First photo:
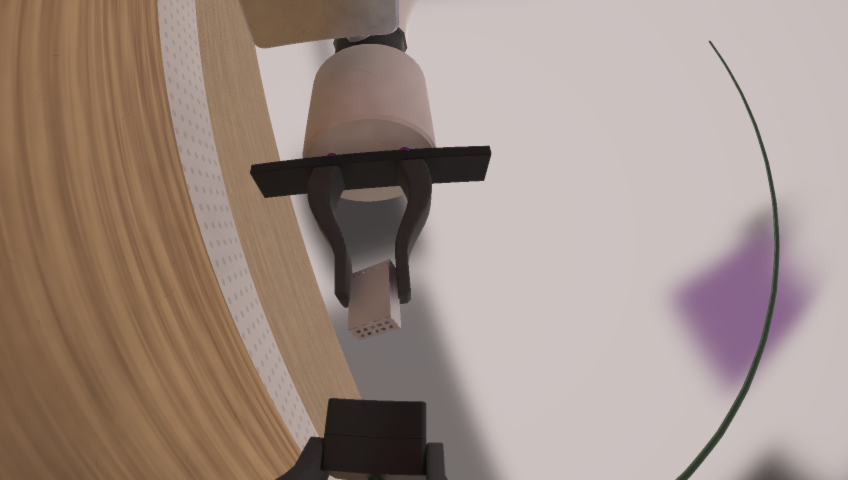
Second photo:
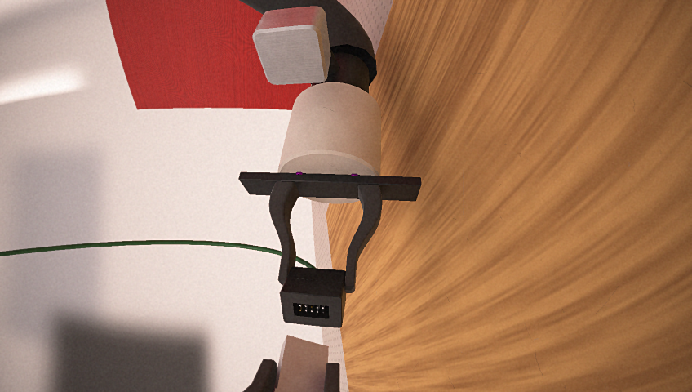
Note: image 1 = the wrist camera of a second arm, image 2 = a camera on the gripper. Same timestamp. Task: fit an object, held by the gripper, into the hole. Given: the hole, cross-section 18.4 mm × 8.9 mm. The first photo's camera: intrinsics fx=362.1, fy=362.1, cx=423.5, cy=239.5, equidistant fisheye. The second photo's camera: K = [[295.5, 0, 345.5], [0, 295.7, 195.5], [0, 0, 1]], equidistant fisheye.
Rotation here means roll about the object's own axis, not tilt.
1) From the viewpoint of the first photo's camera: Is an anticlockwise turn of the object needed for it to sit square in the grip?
No

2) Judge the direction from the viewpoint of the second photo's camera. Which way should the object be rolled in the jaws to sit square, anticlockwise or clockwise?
Anticlockwise
